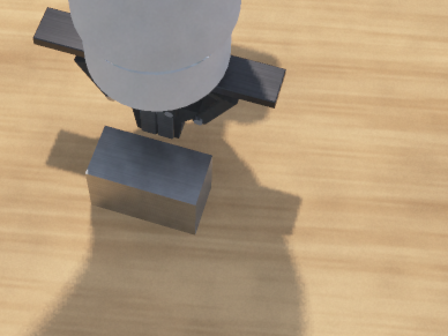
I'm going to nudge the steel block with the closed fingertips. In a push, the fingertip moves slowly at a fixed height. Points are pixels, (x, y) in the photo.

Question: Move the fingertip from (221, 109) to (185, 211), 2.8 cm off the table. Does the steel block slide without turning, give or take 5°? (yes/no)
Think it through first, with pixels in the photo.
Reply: In the photo, it goes mostly down.
The center of mass is at (150, 180). Projected to the push's height, it's at (149, 171).
The push's line passes right of the center of mass.
Pushing down, right of the center of mass, turns it clockwise.
Answer: no
